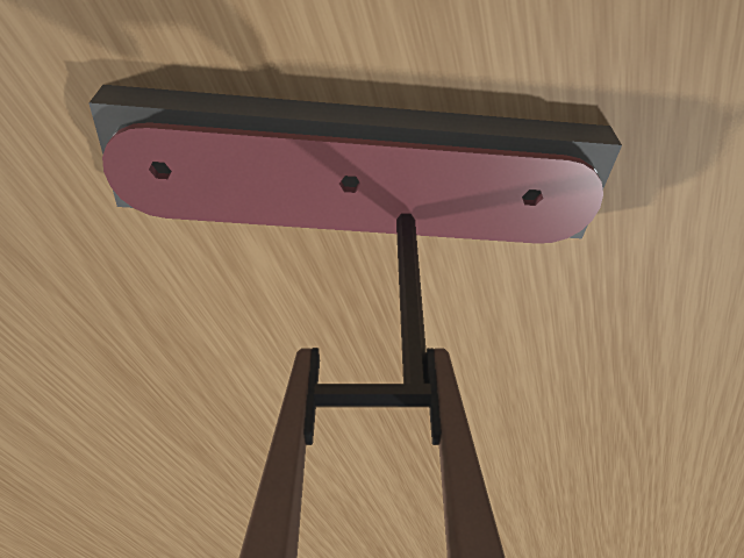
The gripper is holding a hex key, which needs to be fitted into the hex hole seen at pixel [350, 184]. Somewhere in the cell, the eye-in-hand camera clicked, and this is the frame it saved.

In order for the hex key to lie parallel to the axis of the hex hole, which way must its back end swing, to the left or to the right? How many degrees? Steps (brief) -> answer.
Tip at (405, 219)
50 mm back along its center line: (415, 369)
If it were straight, that would be at (415, 369)
The difference has a component of 0.0 px to the right
At about 4.96 px/mm, that's 0.0 / 4.96 = 0.0 mm
Its back end leans asin(0.0 / 50) = 0° that way
=> 0°

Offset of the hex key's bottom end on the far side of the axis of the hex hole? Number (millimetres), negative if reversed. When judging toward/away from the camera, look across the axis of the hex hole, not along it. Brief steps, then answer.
Tip at (405, 219), hex hole at (350, 184)
Gap along the axis ≈ 1.6 mm
Pushed straight in, it lands at (405, 215)
Its miss has a component of 31.6 px further from the camera
Scale that way ≈ 3.18 px/mm
Offset = 31.6 / 3.18 = 9.9 mm
=> 9.9

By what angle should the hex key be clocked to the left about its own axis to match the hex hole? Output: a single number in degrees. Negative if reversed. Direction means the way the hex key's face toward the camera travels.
-5

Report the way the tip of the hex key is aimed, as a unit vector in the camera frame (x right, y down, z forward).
[0.00, -0.70, 0.72]

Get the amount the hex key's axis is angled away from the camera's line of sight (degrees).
37

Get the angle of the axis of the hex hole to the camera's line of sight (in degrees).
34

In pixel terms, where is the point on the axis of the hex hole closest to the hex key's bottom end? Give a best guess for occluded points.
(349, 188)
